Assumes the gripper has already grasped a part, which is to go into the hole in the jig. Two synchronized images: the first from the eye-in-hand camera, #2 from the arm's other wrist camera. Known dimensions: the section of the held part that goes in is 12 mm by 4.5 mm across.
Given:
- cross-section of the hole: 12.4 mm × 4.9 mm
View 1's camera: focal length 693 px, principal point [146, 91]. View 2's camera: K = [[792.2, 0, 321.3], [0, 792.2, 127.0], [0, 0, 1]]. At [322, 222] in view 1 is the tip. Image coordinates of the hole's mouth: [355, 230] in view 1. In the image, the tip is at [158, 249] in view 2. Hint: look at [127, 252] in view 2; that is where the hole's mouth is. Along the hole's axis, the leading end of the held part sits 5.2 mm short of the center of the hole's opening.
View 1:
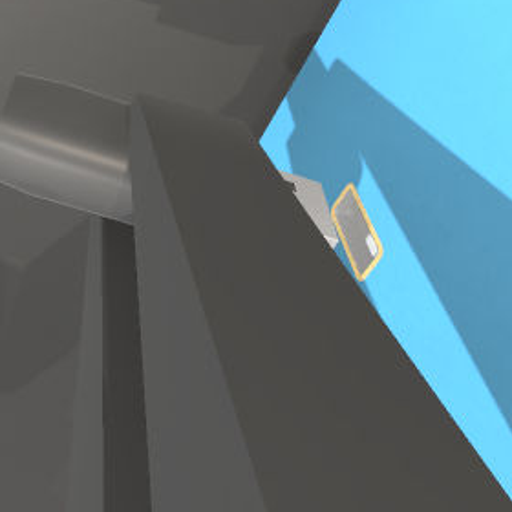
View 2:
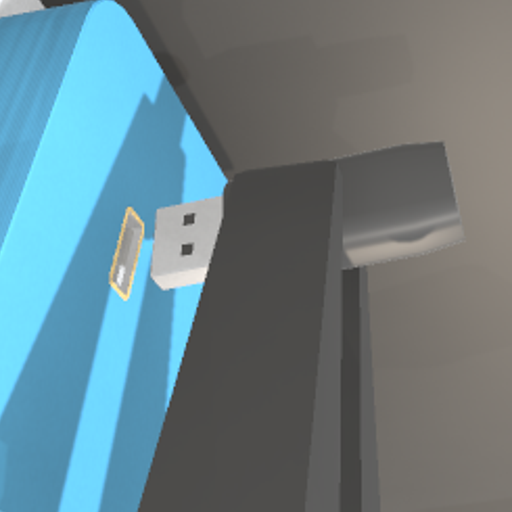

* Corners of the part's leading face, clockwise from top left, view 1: [321, 182], [340, 241], [323, 265], [307, 205]
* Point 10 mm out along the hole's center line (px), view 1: [291, 215]
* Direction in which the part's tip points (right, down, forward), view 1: [0.94, 0.31, 0.17]
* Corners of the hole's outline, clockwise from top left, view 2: [129, 209], [142, 227], [126, 296], [111, 280]
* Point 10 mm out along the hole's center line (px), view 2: [188, 246]
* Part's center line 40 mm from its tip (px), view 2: [418, 197]
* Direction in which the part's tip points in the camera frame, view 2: [-0.96, 0.21, 0.16]
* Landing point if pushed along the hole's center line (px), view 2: [127, 252]
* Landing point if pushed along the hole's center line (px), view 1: [355, 229]

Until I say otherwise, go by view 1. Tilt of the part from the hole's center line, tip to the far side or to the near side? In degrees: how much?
Near side, 5 deg

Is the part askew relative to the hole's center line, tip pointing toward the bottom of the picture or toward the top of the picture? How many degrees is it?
Down, 4 deg

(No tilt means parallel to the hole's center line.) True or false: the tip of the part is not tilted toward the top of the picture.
True

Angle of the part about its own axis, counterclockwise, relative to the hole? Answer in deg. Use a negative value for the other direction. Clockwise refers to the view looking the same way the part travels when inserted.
2
